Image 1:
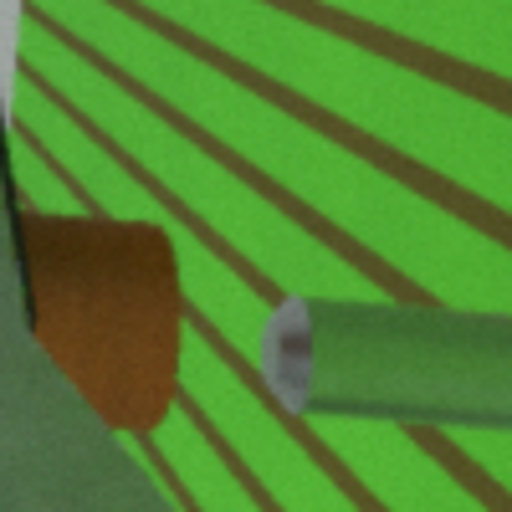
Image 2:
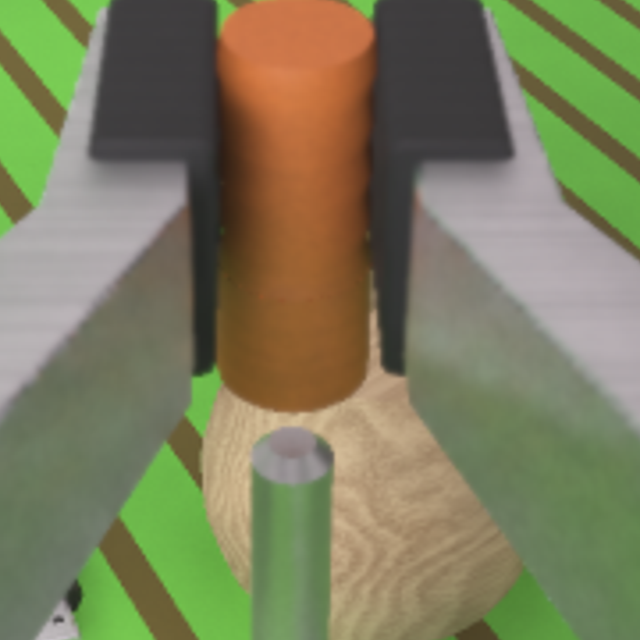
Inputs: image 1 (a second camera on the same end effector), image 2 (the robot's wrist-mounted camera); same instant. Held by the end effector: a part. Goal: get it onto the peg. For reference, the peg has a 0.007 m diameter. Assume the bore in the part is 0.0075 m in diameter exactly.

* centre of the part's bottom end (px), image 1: [157, 326]
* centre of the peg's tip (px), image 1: [270, 352]
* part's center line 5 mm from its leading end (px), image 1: [77, 319]
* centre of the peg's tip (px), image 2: [292, 441]
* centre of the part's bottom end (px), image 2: [292, 366]
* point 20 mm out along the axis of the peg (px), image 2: [295, 243]
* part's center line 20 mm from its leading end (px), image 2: [295, 160]
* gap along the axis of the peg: 6.8 mm
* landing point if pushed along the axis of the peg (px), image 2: [292, 430]
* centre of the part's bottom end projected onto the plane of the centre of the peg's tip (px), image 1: [265, 335]
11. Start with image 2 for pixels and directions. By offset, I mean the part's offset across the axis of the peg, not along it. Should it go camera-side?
Yes.
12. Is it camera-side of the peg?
No.
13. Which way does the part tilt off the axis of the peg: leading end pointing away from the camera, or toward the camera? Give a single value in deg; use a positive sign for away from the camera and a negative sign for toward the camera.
0
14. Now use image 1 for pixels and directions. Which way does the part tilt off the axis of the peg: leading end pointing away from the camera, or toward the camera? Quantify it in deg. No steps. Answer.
0°
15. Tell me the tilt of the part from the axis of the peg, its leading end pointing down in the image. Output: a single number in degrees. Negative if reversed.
0
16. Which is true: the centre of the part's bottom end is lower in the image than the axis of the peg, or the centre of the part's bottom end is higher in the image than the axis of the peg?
higher
